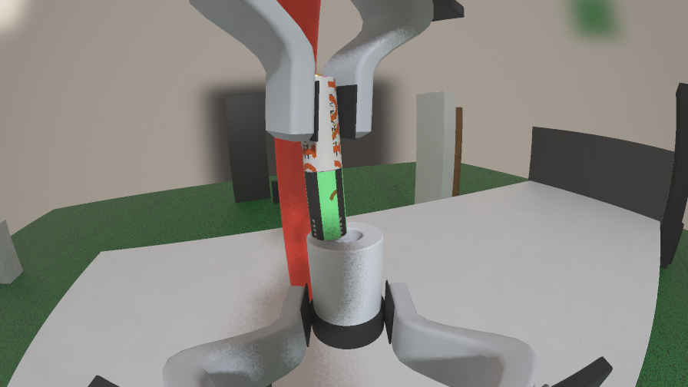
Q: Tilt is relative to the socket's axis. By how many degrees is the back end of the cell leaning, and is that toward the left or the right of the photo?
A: 2°, toward the left.

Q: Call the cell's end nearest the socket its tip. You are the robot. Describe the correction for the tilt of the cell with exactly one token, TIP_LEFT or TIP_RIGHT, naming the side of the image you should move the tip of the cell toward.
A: TIP_LEFT

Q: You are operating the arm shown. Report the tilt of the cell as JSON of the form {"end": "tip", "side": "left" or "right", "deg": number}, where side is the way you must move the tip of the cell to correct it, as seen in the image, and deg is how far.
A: {"end": "tip", "side": "left", "deg": 2}

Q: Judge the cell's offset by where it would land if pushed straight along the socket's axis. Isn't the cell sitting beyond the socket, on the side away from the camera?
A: No

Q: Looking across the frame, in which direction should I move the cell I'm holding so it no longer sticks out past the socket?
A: To the right.

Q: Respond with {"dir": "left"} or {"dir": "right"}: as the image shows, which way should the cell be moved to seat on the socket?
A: {"dir": "right"}
